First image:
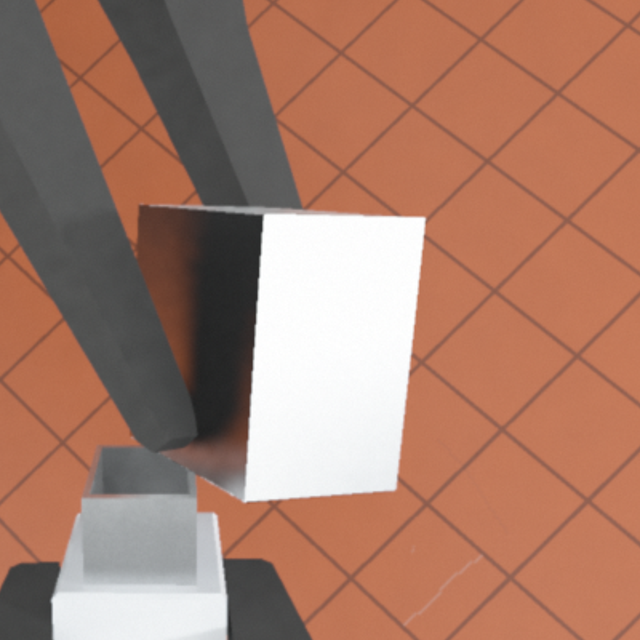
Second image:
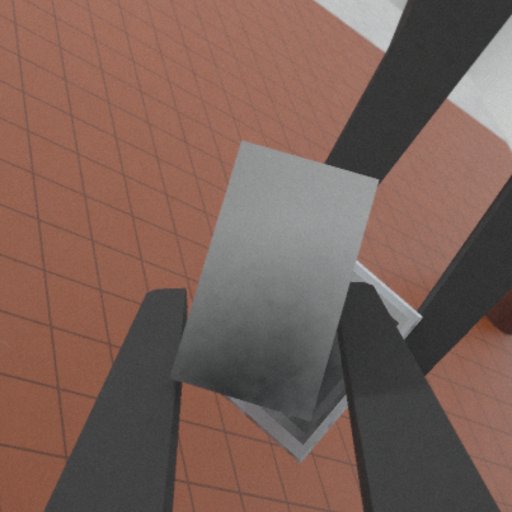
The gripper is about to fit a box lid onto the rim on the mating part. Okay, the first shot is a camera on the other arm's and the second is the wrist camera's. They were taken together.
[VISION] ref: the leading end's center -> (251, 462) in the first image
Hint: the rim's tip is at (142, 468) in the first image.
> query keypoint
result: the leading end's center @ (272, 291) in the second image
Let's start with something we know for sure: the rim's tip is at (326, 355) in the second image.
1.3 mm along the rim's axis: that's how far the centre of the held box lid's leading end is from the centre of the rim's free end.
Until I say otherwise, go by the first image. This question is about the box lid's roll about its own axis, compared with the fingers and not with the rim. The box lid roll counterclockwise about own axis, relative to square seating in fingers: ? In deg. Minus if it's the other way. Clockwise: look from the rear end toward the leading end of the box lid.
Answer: -18
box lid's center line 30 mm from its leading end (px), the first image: (269, 213)

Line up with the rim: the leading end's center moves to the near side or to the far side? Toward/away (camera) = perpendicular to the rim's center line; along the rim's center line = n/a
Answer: far side

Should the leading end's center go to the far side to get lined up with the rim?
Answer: yes
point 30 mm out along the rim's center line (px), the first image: (140, 225)

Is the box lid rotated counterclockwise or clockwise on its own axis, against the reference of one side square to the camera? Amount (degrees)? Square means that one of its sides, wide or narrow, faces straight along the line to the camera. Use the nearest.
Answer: counterclockwise, 29 deg

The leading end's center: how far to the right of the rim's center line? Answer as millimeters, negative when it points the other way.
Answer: 13.7

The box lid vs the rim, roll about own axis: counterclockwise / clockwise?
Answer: counterclockwise

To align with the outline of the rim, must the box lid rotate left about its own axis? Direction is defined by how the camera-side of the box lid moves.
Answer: yes

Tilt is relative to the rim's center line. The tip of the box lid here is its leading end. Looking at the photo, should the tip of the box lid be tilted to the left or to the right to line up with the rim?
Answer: To the right.

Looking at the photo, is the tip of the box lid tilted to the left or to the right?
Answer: To the left.
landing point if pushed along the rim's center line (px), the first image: (251, 472)

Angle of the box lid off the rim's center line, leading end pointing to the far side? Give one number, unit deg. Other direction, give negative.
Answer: 0
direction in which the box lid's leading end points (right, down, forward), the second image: [0.03, 0.13, 0.99]
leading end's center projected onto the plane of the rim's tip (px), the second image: (272, 291)
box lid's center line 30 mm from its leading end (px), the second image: (275, 278)
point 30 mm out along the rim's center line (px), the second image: (351, 363)

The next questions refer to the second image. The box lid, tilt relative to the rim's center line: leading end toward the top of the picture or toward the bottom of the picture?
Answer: down
